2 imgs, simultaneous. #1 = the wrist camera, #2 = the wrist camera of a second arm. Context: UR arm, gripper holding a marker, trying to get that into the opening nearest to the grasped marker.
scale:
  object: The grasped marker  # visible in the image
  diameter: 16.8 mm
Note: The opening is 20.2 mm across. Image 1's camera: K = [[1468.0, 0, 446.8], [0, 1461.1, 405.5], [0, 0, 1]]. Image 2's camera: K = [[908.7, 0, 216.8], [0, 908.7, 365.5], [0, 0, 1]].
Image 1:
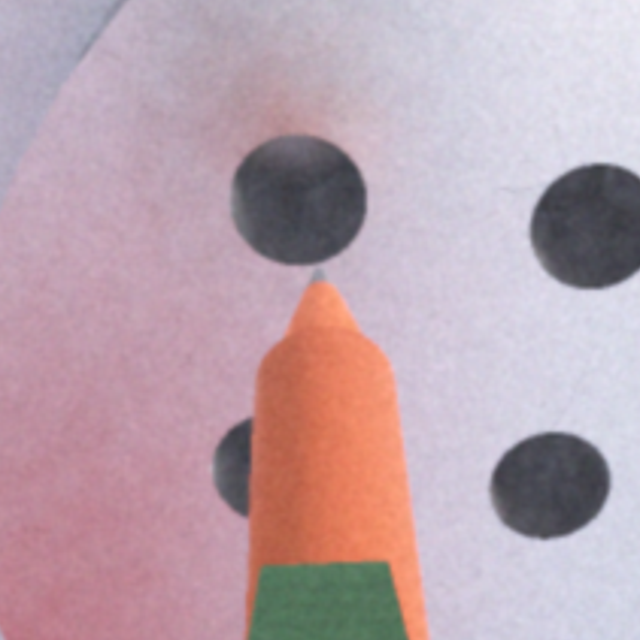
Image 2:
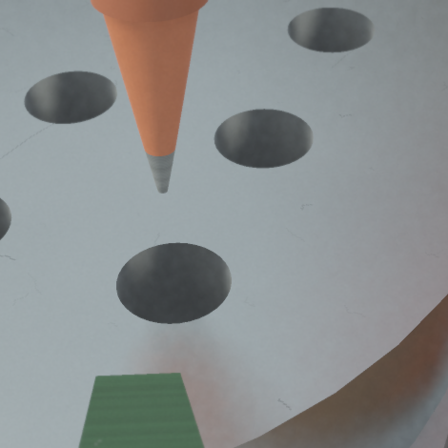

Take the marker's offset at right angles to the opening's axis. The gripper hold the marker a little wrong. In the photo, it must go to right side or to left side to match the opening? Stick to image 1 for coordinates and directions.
Left side

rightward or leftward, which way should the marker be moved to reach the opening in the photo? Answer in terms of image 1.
leftward

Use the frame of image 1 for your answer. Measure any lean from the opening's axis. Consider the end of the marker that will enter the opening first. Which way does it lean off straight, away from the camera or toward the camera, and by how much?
Toward the camera, 4°

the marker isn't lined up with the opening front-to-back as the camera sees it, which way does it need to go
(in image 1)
forward, toward the camera
